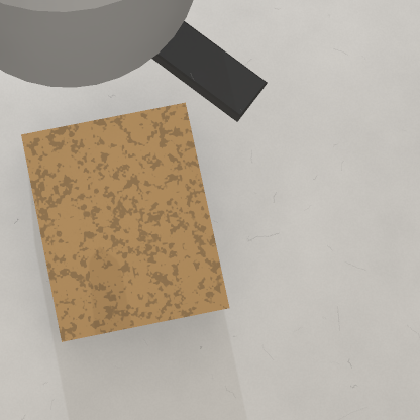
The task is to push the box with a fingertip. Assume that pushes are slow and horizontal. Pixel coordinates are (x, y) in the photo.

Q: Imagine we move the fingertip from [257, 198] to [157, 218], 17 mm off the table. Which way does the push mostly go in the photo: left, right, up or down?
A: left

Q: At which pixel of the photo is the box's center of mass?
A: [123, 223]

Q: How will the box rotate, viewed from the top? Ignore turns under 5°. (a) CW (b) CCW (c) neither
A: c
